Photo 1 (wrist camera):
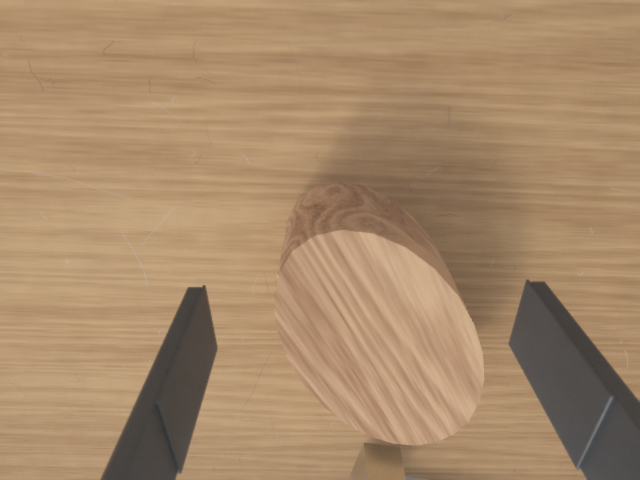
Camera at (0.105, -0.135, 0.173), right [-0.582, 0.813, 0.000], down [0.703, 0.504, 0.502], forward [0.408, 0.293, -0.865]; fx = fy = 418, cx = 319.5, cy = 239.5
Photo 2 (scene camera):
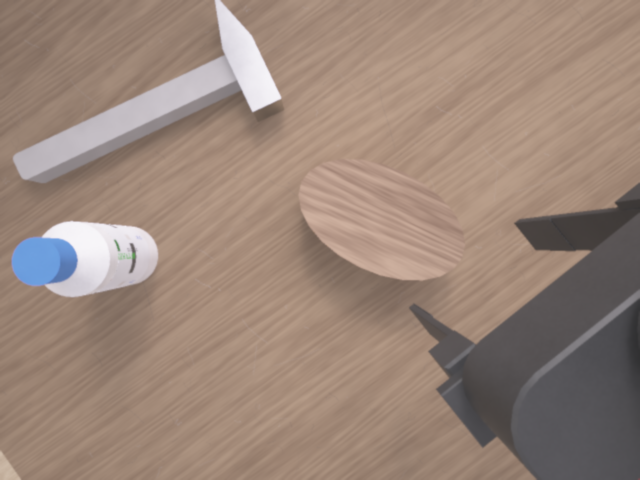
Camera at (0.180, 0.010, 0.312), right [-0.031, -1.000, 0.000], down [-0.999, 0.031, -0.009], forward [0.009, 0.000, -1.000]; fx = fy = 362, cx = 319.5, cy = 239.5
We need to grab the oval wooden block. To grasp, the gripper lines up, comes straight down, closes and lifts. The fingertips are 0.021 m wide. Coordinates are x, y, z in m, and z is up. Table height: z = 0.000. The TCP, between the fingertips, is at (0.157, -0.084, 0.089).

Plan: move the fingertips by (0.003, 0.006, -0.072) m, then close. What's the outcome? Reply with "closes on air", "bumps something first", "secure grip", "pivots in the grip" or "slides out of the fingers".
slides out of the fingers

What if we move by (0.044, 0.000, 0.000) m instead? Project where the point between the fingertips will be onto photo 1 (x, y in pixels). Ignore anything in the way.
(272, 407)

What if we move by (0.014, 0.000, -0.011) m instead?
(330, 321)

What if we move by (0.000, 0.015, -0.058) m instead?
(379, 234)

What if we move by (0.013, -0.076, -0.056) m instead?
(146, 125)
